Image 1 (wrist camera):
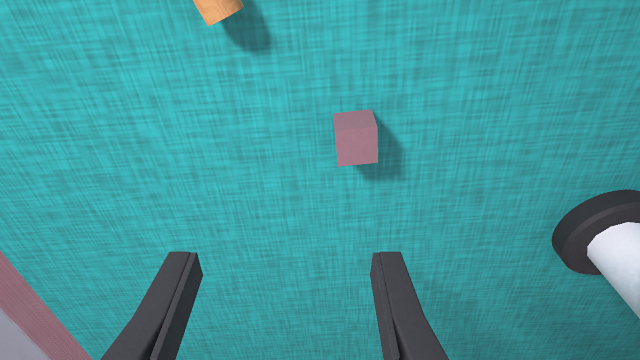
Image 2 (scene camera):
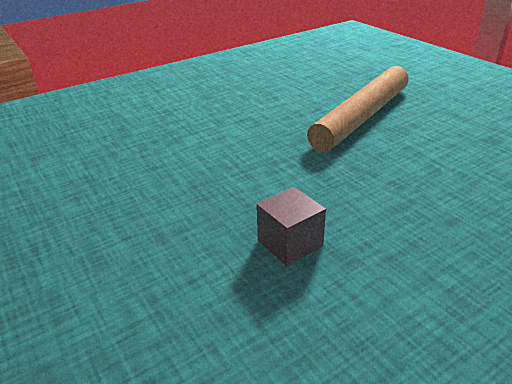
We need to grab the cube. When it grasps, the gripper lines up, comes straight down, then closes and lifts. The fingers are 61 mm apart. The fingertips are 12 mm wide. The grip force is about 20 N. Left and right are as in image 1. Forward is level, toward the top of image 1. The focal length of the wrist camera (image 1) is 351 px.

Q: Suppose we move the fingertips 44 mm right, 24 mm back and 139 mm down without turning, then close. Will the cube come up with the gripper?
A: Yes.

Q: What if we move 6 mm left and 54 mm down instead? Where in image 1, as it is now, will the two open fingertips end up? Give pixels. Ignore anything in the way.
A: [218, 177] and [344, 177]

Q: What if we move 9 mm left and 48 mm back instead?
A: [201, 339] and [340, 338]
